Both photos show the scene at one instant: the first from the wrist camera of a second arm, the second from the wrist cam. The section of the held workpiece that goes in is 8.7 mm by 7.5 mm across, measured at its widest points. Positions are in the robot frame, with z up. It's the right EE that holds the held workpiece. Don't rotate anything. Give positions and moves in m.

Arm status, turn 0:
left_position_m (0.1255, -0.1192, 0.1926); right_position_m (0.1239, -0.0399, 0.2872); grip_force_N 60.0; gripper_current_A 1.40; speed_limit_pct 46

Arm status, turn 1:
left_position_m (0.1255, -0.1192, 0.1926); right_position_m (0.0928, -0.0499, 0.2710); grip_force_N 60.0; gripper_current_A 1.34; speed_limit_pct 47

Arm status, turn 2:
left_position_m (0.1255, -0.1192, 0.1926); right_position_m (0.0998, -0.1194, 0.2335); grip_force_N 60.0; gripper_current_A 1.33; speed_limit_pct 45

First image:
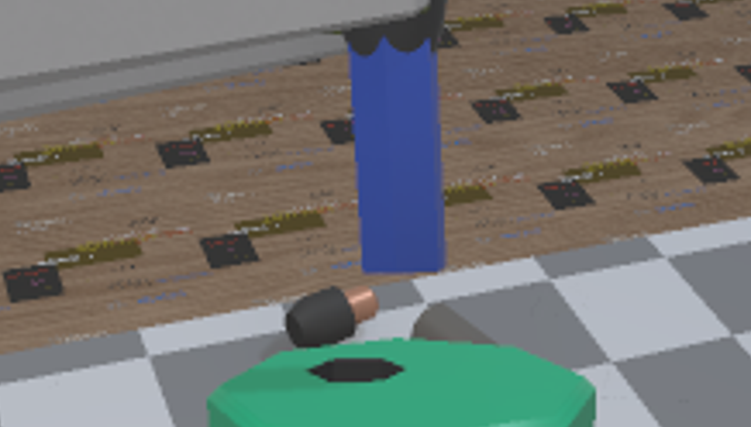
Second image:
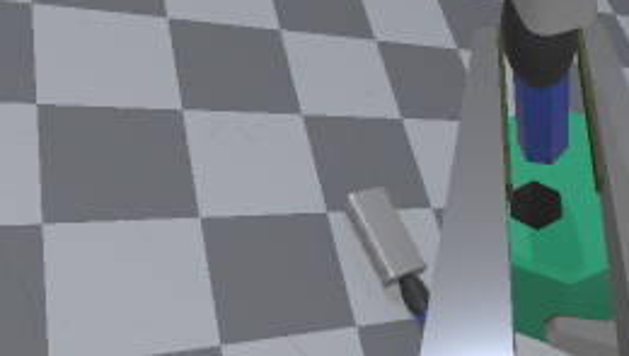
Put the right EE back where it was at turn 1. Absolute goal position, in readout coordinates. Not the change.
(0.0928, -0.0499, 0.2710)
